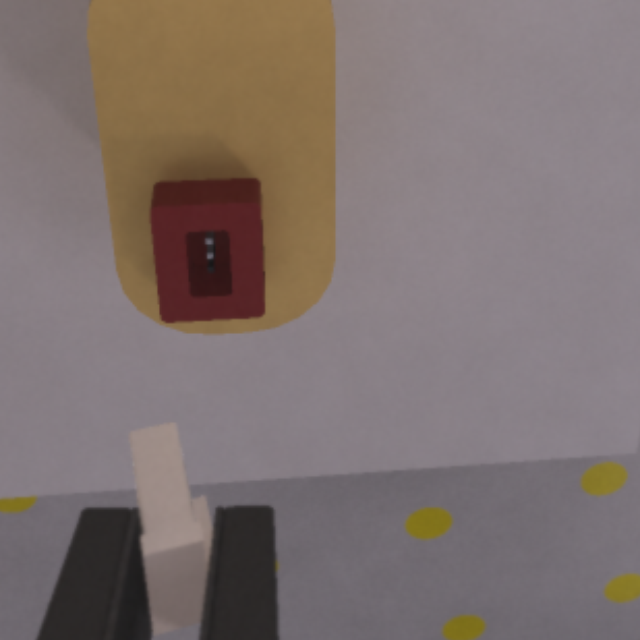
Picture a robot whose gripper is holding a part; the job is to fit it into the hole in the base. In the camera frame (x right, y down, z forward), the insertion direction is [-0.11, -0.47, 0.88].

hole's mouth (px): (209,264)
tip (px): (156,457)
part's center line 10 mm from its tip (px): (170,543)
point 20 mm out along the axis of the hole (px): (201,397)
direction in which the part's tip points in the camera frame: [-0.31, -0.45, 0.84]
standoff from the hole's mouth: 21.8 mm
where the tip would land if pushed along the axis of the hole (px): (172,306)
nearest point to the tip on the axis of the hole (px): (200,411)
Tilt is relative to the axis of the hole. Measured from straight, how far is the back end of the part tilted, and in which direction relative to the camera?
1.8°, toward the camera
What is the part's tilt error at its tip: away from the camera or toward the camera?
The tip is off by 1.8° away from the camera.
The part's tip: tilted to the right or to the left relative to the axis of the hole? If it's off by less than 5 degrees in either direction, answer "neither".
left
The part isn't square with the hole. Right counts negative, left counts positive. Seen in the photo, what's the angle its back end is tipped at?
-11.8°
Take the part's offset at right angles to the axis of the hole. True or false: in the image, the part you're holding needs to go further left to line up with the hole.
False
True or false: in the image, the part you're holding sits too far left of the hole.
True
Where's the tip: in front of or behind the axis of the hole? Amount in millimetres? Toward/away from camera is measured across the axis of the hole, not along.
6.3 mm behind
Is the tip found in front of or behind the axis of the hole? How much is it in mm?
6.3 mm behind
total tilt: 11.9 degrees
